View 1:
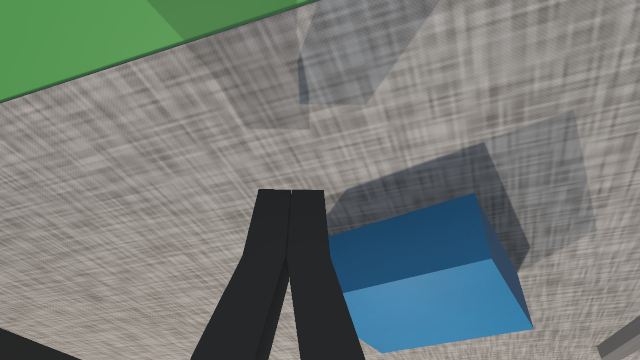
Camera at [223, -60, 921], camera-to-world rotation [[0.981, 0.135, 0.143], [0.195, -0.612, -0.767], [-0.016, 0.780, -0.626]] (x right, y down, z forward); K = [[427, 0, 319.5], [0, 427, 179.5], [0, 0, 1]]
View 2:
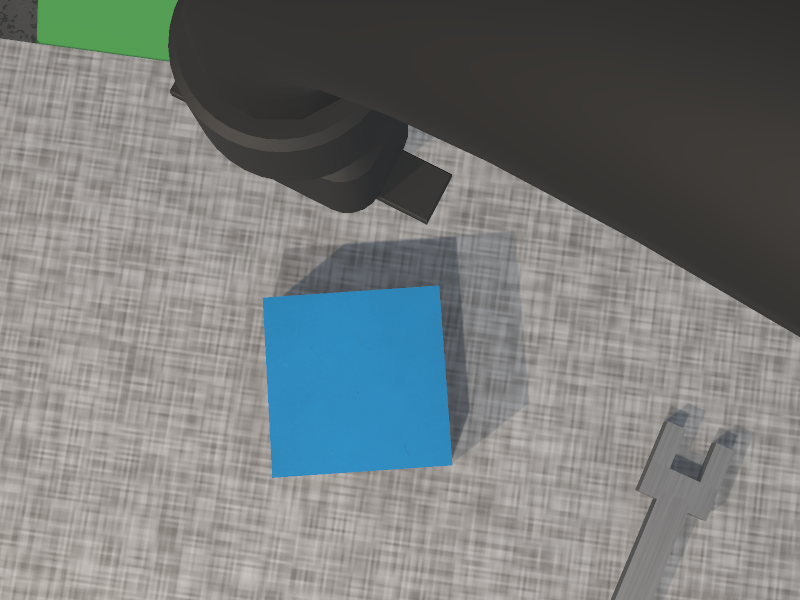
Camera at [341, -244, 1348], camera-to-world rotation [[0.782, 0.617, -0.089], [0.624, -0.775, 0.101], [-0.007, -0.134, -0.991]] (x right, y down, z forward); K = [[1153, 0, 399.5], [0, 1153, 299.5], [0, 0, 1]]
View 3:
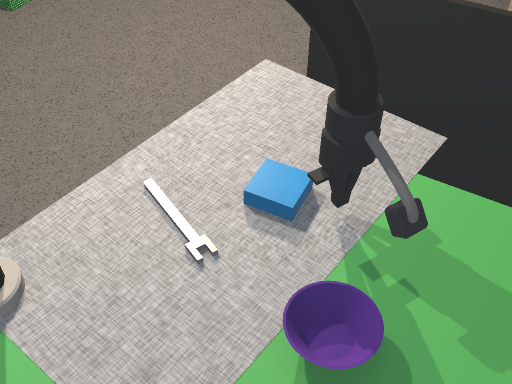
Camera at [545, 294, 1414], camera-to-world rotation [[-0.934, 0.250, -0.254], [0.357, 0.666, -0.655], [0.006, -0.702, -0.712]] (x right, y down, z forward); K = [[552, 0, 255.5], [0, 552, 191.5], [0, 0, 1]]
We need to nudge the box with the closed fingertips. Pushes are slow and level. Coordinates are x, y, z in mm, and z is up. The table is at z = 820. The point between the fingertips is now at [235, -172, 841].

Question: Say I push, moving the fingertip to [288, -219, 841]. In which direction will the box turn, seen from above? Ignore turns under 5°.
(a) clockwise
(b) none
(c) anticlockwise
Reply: b
